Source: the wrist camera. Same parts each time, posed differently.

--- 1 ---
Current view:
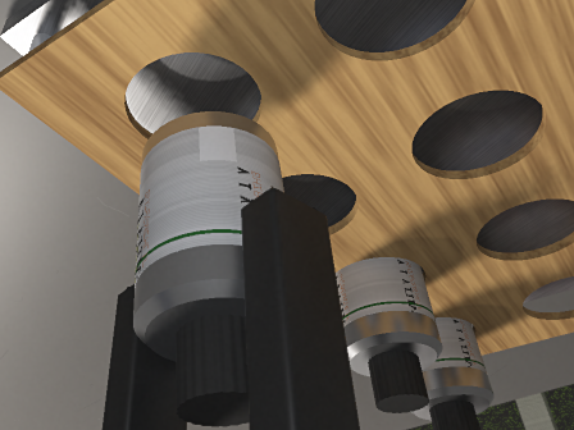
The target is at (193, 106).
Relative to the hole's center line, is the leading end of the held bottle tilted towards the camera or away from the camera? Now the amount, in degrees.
away, 1 degree
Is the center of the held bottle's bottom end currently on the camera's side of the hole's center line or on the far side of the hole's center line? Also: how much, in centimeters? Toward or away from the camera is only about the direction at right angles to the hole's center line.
far side, 0.33 cm
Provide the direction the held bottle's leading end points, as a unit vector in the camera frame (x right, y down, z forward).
[-0.04, -0.72, 0.69]

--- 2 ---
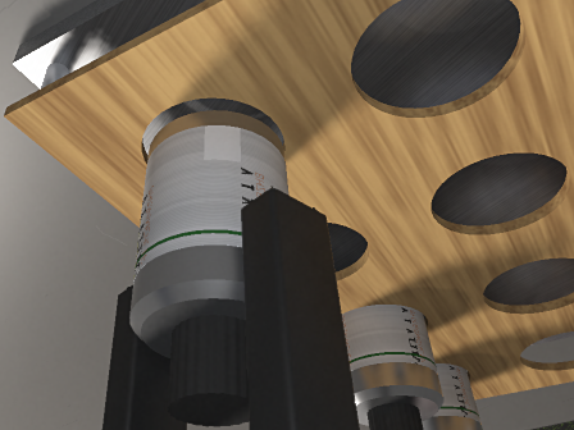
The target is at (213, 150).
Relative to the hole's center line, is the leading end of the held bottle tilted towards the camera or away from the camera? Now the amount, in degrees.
0 degrees
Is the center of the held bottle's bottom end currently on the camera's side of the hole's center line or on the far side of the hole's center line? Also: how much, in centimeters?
far side, 0.03 cm
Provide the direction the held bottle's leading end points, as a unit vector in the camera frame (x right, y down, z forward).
[0.01, -0.73, 0.69]

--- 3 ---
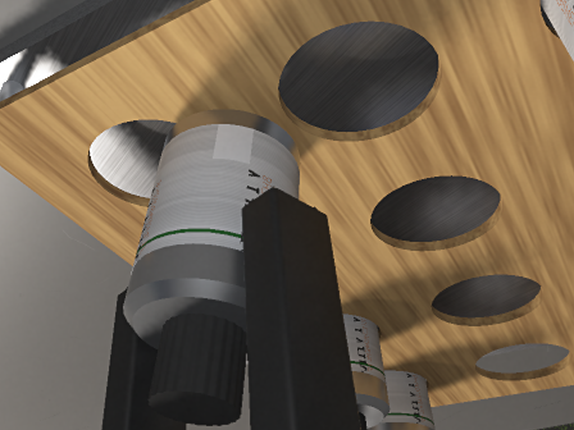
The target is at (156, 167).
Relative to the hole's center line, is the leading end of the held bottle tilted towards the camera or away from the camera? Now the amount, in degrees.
towards, 1 degree
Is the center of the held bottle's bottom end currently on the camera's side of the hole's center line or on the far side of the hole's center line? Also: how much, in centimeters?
camera's side, 0.88 cm
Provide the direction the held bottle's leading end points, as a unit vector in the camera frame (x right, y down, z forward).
[0.13, -0.73, 0.67]

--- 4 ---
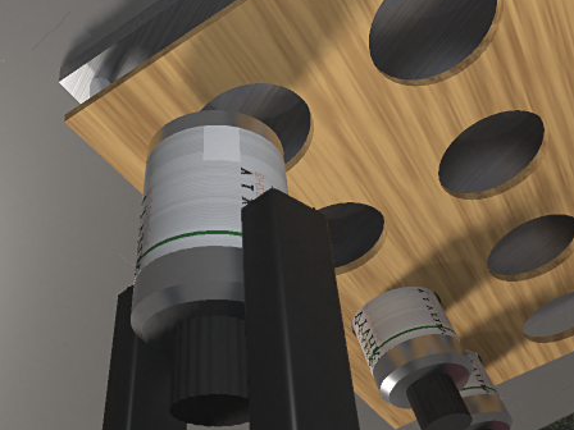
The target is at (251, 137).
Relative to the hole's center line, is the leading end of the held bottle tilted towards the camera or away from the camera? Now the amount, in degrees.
towards, 7 degrees
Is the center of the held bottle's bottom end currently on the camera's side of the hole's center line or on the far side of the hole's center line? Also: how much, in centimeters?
camera's side, 0.90 cm
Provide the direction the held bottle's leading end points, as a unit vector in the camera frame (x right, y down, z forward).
[0.00, -0.73, 0.68]

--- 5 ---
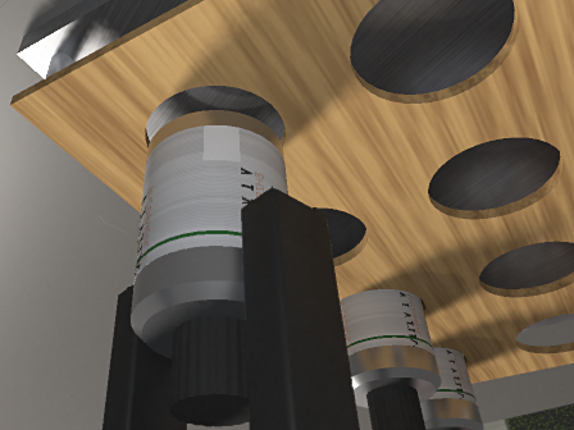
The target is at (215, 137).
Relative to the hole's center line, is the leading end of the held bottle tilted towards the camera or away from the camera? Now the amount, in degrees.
0 degrees
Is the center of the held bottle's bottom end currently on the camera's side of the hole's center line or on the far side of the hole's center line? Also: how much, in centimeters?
0.00 cm
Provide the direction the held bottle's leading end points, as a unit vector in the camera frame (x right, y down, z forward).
[0.00, -0.73, 0.68]

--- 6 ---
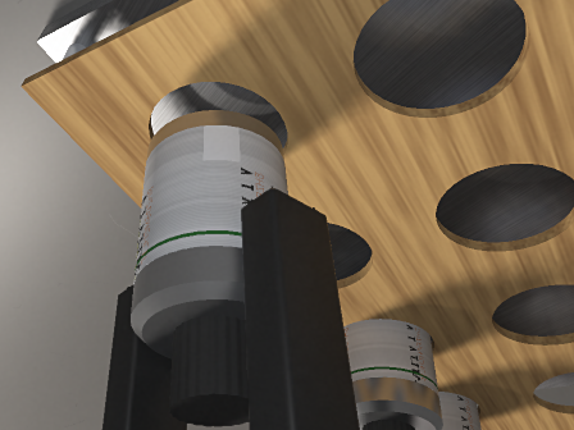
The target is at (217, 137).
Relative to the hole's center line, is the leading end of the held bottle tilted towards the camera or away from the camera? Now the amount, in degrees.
towards, 3 degrees
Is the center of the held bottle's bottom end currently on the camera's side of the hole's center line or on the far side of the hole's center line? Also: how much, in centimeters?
far side, 0.01 cm
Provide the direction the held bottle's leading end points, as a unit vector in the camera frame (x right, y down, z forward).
[0.00, -0.73, 0.68]

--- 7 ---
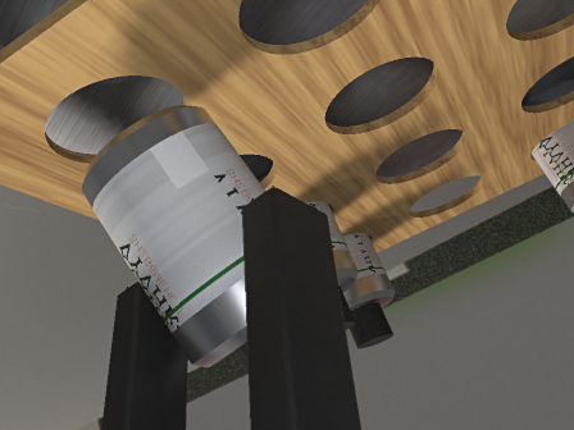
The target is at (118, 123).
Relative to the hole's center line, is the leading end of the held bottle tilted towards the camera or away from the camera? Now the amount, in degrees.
towards, 13 degrees
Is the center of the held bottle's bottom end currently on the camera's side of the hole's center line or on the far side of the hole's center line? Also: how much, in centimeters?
camera's side, 0.54 cm
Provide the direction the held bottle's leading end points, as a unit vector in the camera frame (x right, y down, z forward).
[-0.57, -0.78, 0.26]

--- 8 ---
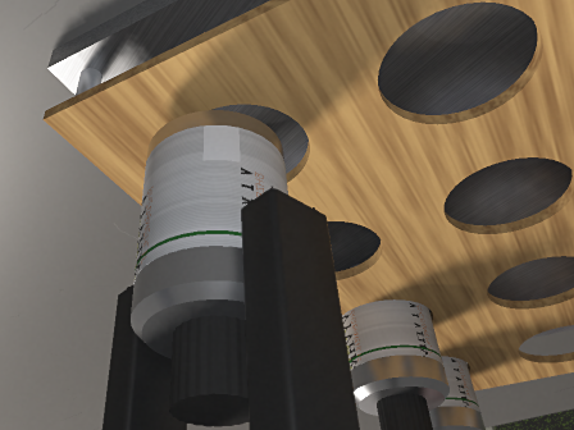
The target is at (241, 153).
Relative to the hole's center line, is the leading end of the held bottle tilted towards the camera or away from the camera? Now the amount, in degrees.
0 degrees
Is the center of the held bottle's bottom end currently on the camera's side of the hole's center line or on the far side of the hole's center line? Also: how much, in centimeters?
camera's side, 0.50 cm
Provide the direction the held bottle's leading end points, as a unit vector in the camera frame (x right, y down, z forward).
[0.00, -0.73, 0.68]
